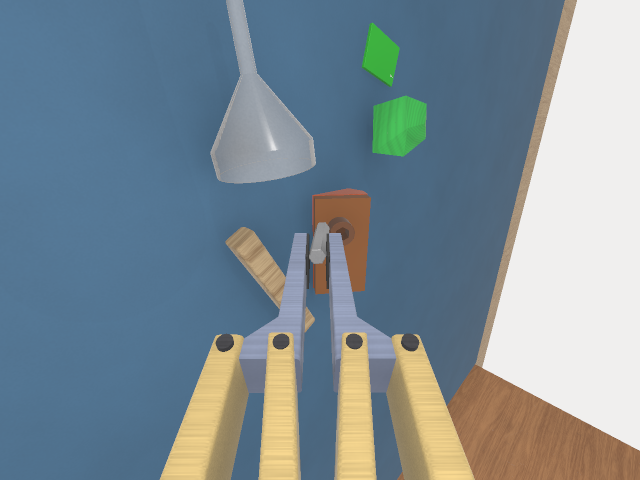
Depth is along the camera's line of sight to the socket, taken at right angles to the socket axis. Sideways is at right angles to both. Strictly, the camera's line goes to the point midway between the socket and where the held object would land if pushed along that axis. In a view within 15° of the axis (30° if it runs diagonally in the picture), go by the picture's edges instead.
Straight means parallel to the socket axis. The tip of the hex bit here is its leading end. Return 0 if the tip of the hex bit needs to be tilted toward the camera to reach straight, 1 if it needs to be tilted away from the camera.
0
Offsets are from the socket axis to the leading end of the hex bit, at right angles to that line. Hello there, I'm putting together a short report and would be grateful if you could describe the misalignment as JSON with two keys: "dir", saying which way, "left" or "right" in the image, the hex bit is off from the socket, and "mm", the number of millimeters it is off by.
{"dir": "left", "mm": 8.3}
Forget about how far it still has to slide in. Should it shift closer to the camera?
No
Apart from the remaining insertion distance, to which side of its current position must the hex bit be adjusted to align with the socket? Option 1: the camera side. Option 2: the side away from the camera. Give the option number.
2
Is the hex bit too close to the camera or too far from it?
Too close
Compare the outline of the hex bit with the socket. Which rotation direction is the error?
Clockwise
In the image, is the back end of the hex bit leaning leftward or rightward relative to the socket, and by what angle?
Leftward, 10.1°
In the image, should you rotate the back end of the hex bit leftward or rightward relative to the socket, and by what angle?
Rightward, 10.1°
